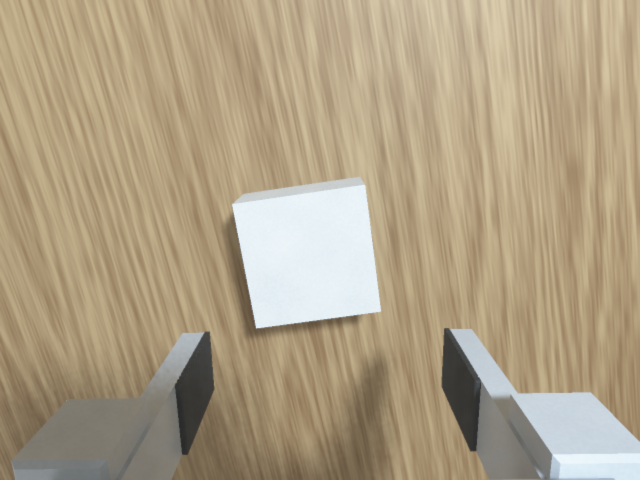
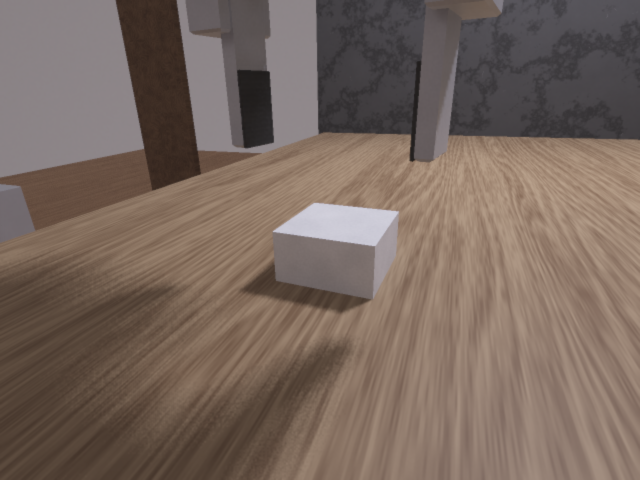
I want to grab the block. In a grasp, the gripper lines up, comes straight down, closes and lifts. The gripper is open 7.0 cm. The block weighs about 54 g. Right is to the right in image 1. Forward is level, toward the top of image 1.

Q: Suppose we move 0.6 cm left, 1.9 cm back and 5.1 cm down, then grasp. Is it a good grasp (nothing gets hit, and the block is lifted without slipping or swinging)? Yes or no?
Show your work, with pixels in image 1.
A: Open fingertips: (228, 341) and (395, 339)
Their height above the table: 1.1 cm
Way in: clear.
Between the pads: nothing. They close 0.2 cm to the side of it.
Answer: No

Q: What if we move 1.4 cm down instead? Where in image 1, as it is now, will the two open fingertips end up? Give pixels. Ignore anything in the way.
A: (221, 340) and (432, 337)

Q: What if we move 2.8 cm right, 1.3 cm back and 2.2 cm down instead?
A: (308, 362) and (505, 360)
